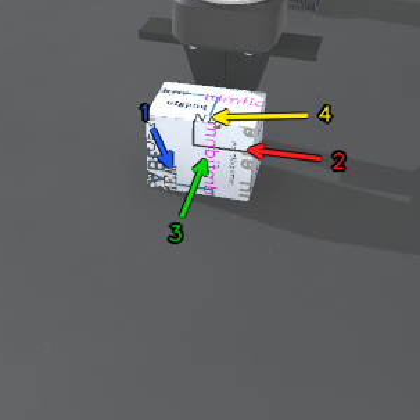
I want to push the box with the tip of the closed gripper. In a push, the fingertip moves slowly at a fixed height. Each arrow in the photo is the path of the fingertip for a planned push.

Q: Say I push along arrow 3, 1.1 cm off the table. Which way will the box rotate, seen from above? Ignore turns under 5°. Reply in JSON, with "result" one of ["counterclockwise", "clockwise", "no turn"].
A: {"result": "no turn"}
